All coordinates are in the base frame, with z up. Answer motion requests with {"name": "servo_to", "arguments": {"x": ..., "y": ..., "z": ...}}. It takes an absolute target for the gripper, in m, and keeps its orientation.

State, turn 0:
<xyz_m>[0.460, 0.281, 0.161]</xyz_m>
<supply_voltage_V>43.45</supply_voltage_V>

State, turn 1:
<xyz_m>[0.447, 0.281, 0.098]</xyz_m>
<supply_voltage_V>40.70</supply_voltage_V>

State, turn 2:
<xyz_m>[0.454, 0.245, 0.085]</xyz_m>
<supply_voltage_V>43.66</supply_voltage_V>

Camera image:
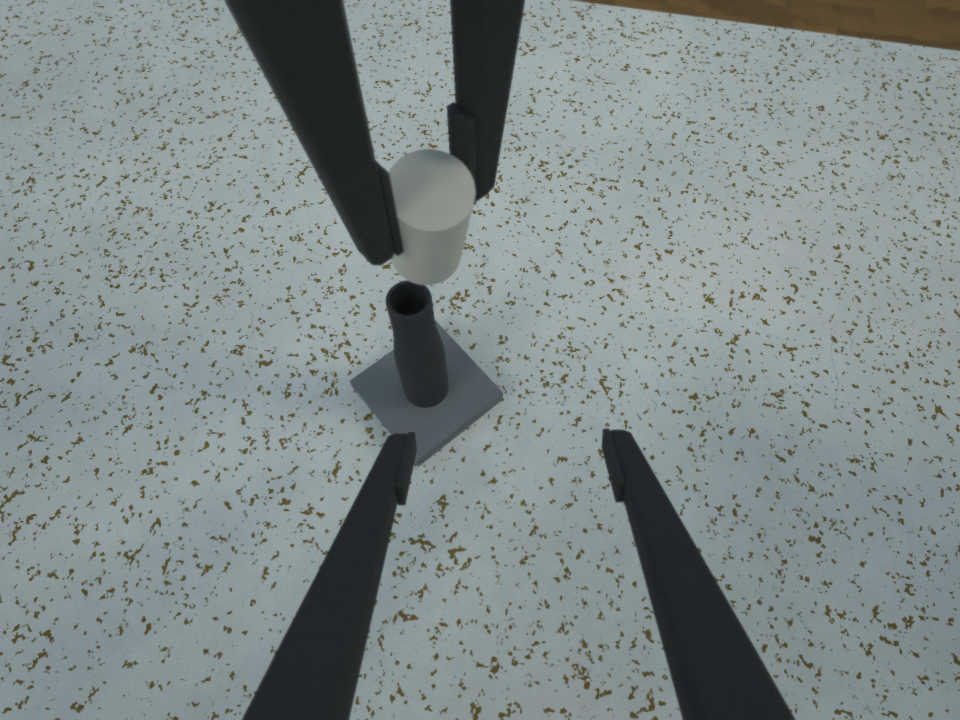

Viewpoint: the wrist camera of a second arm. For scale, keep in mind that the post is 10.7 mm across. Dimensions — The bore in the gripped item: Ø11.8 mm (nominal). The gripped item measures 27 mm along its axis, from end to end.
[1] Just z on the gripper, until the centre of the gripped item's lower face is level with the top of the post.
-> {"name": "servo_to", "arguments": {"x": 0.454, "y": 0.245, "z": 0.072}}

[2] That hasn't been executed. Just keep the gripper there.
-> {"name": "servo_to", "arguments": {"x": 0.454, "y": 0.245, "z": 0.085}}

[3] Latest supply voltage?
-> 43.66 V

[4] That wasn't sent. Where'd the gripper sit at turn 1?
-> [0.447, 0.281, 0.098]
